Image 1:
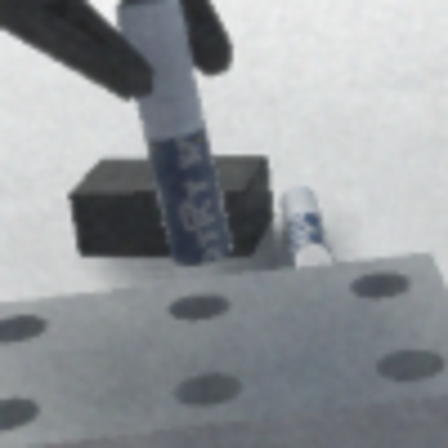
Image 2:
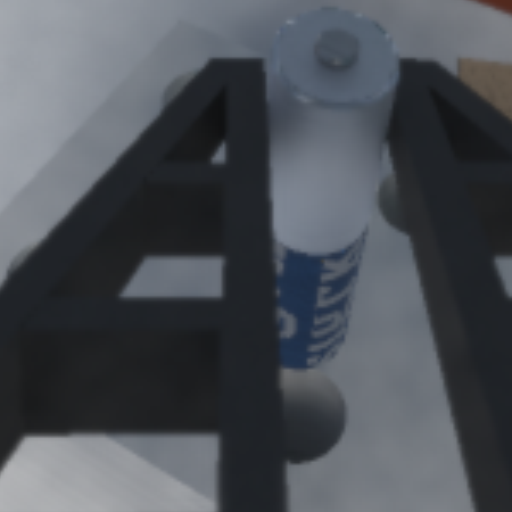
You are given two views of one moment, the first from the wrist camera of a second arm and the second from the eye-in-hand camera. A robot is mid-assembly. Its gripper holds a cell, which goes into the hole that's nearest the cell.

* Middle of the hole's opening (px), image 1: (199, 307)
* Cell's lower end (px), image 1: (203, 255)
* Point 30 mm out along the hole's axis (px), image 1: (177, 144)
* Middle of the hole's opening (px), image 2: (294, 412)
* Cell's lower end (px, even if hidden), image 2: (296, 322)
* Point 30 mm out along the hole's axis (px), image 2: (303, 234)
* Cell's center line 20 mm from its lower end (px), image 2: (312, 217)
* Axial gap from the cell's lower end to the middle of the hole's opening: 10.9 mm
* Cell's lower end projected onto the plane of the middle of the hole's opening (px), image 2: (293, 381)
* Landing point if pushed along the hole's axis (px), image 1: (210, 312)
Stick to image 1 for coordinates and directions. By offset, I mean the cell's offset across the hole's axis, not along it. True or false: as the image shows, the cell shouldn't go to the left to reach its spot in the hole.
False
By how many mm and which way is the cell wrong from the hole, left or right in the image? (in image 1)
1.8 mm right
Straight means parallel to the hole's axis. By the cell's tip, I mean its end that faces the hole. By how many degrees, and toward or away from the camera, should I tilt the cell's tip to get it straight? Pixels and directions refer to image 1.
4 degrees, away from the camera.
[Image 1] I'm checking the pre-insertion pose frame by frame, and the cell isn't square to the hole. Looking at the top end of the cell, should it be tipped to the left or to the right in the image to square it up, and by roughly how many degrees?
To the right, about 5°
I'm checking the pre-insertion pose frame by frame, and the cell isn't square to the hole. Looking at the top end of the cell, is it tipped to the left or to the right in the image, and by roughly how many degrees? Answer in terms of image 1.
To the left, about 5°
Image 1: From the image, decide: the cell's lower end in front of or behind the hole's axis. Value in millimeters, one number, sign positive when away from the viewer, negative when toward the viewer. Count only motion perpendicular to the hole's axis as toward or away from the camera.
-3.0
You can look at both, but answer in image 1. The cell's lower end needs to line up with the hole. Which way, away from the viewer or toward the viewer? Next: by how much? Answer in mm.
3.0 mm away
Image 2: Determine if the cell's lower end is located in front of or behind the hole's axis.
Behind
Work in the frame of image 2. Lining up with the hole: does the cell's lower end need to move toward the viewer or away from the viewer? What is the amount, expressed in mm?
3.5 mm toward
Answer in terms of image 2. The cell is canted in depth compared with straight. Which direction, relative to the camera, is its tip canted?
Away from the camera
